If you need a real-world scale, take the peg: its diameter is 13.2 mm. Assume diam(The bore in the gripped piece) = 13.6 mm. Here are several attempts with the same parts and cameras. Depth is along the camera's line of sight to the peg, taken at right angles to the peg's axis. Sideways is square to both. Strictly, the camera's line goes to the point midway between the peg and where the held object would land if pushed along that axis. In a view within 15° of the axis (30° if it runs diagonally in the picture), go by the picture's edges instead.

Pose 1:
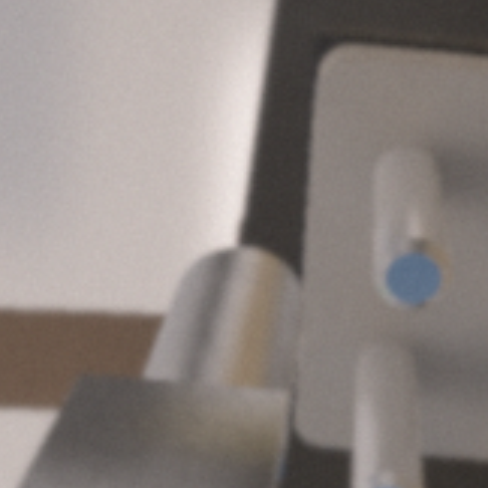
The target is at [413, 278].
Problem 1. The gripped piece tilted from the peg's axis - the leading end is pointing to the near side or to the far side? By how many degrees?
0.0 degrees
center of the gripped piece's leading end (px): [239, 306]

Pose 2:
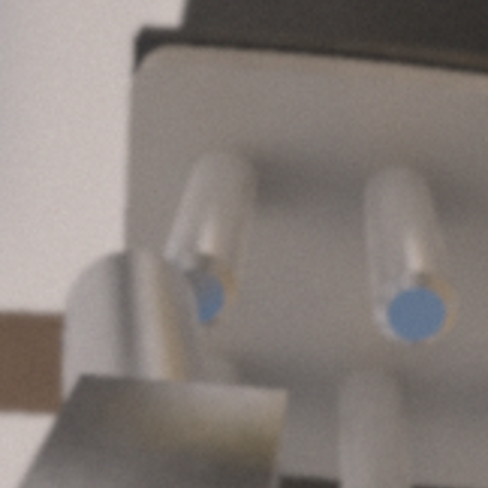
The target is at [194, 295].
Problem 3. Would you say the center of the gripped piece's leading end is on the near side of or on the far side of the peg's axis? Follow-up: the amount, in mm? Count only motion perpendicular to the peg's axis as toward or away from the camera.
4 mm to the far side
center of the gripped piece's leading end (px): [130, 310]

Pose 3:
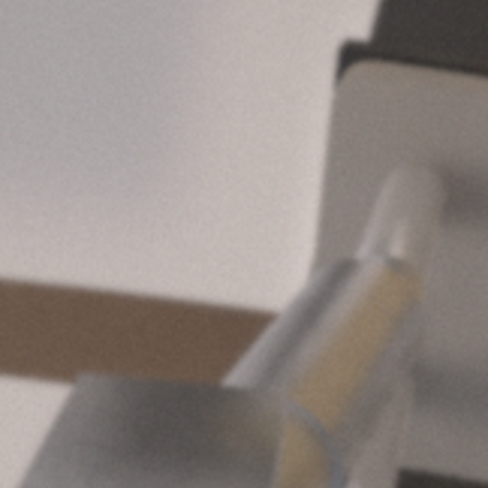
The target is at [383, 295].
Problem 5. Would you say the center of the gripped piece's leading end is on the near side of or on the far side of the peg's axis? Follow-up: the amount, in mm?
3 mm to the near side
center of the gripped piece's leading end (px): [360, 320]

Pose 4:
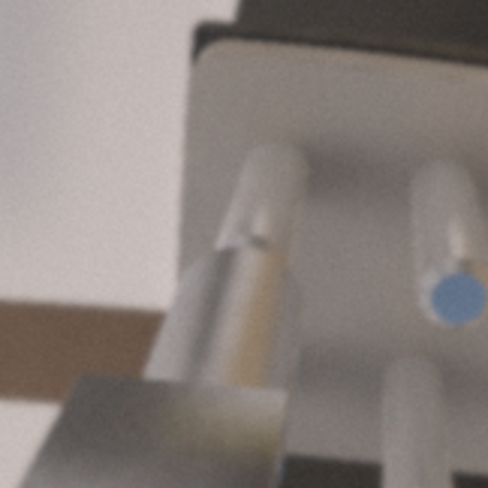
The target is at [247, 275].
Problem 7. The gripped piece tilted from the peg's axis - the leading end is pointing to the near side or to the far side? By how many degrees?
0.0 degrees
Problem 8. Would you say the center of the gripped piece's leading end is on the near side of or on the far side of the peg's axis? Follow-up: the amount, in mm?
0 mm
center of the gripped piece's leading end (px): [239, 306]

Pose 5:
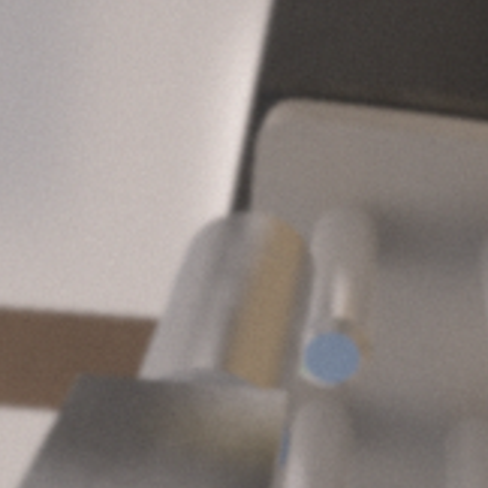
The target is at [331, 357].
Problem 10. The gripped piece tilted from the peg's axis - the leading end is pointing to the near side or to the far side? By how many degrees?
4.5 degrees to the near side
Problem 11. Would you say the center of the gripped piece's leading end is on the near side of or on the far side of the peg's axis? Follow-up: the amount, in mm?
16 mm to the near side
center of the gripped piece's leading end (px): [249, 271]

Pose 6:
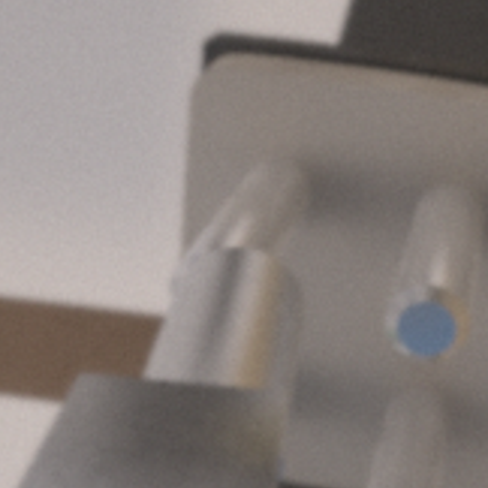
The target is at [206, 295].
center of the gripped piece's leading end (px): [239, 306]

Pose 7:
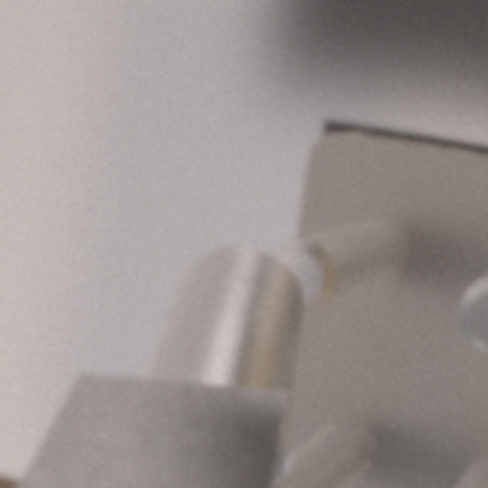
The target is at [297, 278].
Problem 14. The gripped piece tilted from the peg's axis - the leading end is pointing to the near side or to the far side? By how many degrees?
7.5 degrees to the far side
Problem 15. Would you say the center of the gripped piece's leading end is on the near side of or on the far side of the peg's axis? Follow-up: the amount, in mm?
2 mm to the far side
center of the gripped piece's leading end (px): [239, 306]

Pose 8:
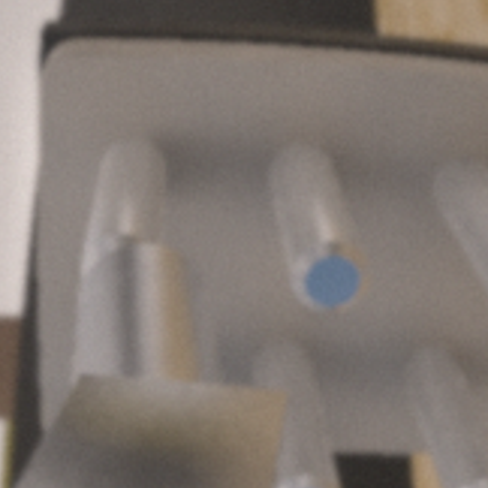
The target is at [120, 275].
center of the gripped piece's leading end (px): [143, 303]
